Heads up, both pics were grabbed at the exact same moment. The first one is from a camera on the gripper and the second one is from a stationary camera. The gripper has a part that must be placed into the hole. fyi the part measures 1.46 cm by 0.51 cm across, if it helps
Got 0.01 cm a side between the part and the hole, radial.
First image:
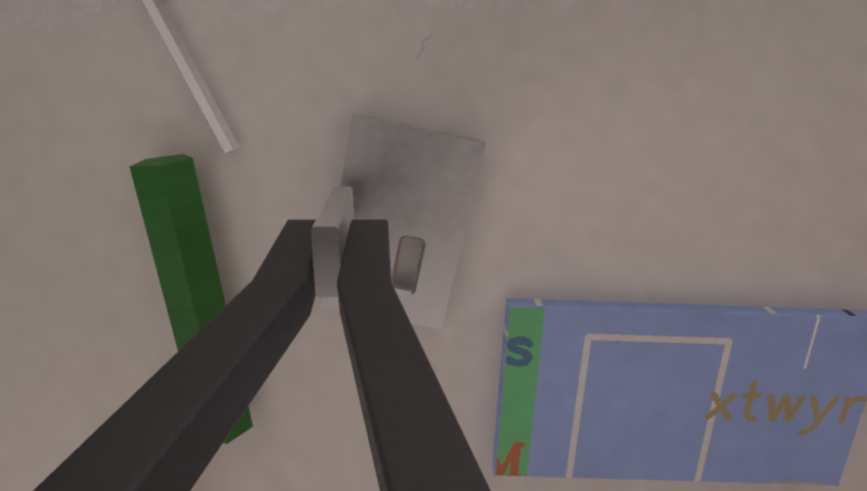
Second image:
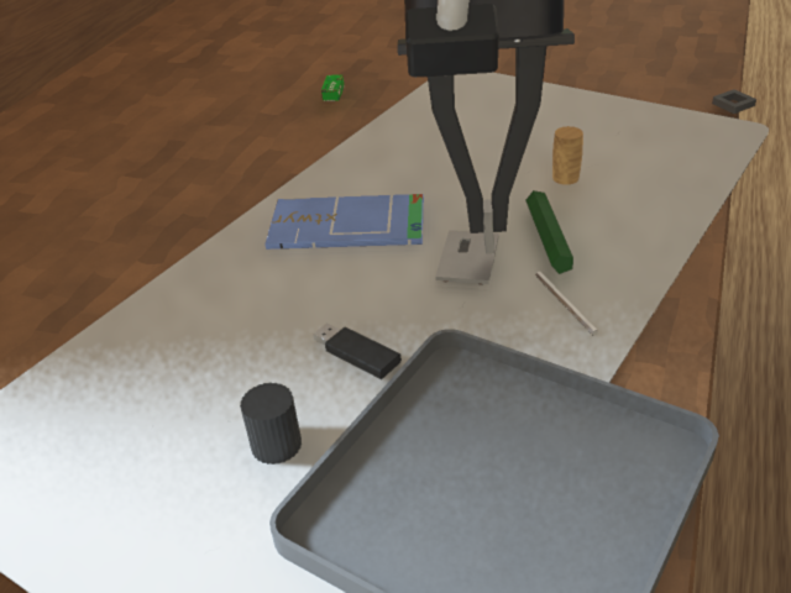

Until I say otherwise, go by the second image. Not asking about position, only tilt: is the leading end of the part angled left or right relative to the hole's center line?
right
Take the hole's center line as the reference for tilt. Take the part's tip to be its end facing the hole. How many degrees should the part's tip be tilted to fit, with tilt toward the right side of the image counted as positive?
-2°
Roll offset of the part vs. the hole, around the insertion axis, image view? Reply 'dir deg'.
ccw 12
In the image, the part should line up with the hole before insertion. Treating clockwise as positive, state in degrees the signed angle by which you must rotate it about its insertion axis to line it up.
+12°
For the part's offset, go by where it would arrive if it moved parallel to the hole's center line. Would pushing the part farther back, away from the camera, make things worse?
No
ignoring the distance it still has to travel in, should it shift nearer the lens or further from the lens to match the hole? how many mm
further from the lens, 15.3 mm
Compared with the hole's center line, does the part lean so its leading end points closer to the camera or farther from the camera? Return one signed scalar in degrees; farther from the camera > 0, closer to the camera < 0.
0
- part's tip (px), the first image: [343, 216]
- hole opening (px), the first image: [407, 265]
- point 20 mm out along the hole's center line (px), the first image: [404, 297]
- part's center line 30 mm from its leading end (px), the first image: [326, 262]
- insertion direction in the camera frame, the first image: [0.00, -0.34, 0.94]
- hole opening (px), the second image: [464, 245]
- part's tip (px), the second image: [489, 247]
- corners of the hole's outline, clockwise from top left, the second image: [461, 238], [469, 239], [466, 252], [458, 251]
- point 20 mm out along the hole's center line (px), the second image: [463, 219]
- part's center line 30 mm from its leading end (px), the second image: [487, 206]
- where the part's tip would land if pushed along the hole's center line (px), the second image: [489, 258]
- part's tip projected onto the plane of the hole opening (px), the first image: [348, 205]
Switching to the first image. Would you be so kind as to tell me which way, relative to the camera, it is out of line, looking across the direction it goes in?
Toward the camera
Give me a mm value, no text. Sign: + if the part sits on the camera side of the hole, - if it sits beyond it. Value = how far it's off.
11.6
